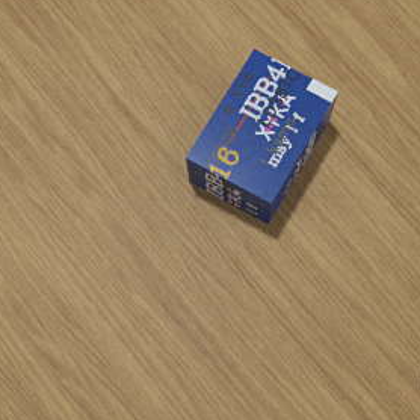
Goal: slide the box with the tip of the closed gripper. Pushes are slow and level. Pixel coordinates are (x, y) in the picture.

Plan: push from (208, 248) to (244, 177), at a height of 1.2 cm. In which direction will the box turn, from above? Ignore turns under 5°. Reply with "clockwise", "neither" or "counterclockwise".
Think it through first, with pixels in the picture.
In the picture, it goes mostly up.
The center of mass is at (261, 138). Projected to the push's height, it's at (260, 142).
The push's line passes through the center of mass.
Pushing up, through the center of mass, slides it with almost no turn.
Answer: neither
